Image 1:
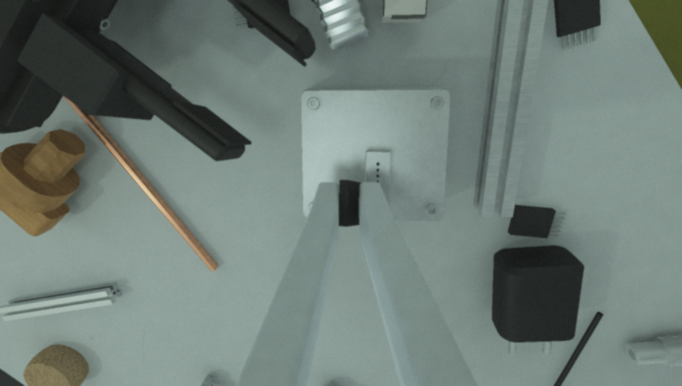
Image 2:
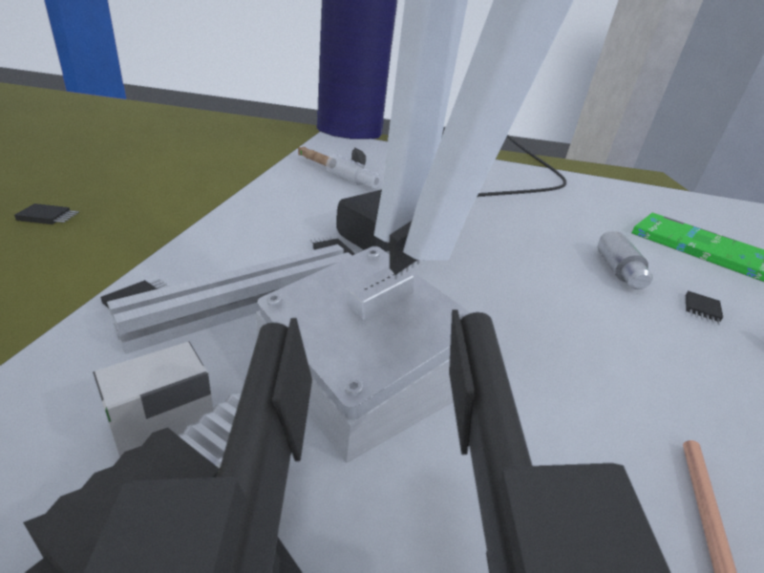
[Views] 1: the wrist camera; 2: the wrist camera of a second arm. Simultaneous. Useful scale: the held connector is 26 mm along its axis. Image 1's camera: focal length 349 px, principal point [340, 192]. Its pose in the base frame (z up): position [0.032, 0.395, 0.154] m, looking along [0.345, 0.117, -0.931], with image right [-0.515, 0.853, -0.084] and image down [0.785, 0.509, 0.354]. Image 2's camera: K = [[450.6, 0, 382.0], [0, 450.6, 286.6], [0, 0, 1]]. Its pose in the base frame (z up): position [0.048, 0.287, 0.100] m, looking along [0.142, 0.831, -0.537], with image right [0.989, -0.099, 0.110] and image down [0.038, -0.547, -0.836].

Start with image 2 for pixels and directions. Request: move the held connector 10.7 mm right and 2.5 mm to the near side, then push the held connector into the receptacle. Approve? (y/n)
No. That move goes the wrong way. Tilt the held connector's tail end 21° to the far side, pivoting on its tip. Shift the held connector 10.7 mm left and 2.5 mm to the near side. Then push it straight in.

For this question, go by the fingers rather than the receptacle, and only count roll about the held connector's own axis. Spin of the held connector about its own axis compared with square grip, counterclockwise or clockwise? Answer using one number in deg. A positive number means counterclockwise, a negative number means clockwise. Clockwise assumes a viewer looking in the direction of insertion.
-3
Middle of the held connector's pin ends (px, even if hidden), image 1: [366, 204]
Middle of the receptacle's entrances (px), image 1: [377, 179]
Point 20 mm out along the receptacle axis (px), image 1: [378, 186]
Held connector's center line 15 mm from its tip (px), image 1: [353, 203]
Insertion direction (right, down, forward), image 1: [0.08, -0.18, 0.98]
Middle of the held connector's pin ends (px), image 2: [409, 268]
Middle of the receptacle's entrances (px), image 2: [380, 281]
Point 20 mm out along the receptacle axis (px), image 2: [377, 233]
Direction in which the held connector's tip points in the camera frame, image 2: [0.01, 0.49, 0.87]
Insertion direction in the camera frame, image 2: [0.04, 0.77, 0.63]
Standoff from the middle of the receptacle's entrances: 3.3 mm
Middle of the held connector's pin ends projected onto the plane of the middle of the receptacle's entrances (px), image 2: [409, 276]
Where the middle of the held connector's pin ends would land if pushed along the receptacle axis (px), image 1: [366, 202]

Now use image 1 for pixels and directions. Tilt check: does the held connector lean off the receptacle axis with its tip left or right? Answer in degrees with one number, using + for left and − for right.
-18

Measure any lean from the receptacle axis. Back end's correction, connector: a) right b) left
a
